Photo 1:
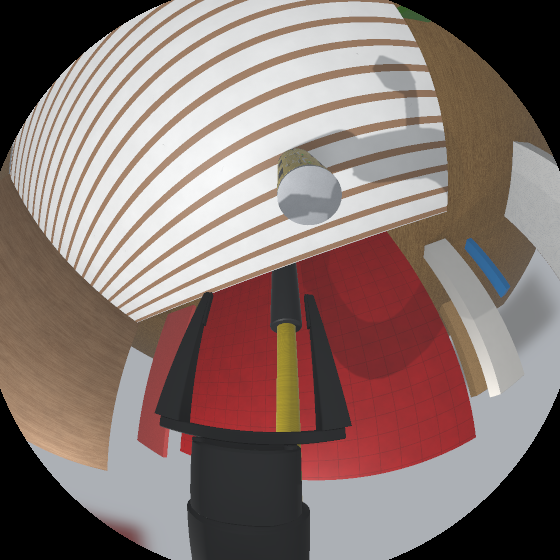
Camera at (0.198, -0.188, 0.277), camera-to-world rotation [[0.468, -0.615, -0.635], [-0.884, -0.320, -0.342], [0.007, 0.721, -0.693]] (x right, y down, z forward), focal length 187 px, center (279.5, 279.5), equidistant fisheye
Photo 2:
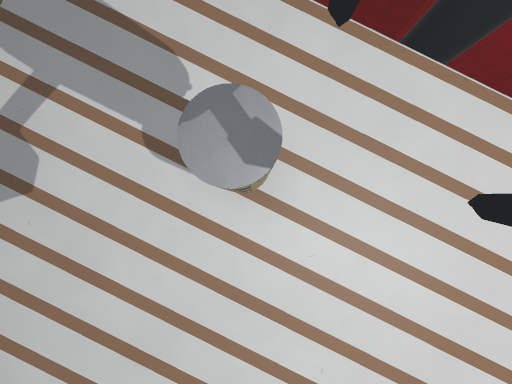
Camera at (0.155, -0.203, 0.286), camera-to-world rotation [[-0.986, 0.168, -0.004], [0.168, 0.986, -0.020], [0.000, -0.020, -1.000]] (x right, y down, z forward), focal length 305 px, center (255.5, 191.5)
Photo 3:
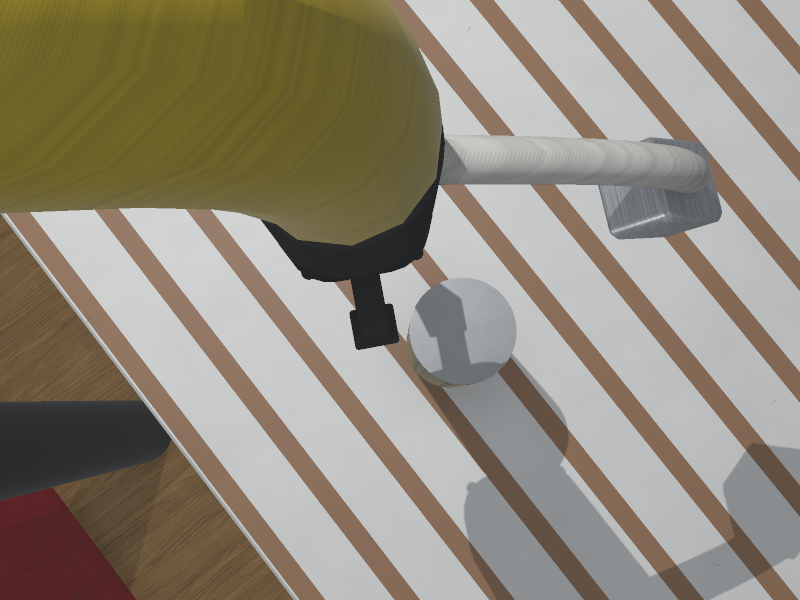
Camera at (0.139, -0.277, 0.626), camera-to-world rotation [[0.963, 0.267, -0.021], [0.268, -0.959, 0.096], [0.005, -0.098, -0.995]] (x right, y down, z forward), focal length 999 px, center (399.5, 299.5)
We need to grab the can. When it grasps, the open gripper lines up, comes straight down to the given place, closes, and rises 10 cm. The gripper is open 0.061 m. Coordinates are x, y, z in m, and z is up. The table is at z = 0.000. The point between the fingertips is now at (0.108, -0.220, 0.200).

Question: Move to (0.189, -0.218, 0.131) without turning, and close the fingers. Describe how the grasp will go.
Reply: The fingers miss it, and close on air.

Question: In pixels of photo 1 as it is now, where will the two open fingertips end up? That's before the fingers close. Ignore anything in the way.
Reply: (267, 157) and (347, 164)

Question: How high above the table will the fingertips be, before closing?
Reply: 0.131 m

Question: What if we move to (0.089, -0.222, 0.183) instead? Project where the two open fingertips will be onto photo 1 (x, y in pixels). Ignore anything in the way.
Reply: (214, 291) and (290, 293)

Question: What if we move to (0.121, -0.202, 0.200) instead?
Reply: (190, 273) and (289, 274)

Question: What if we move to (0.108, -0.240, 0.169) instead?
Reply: (245, 271) and (320, 272)

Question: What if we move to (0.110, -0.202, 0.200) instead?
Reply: (188, 284) and (281, 286)
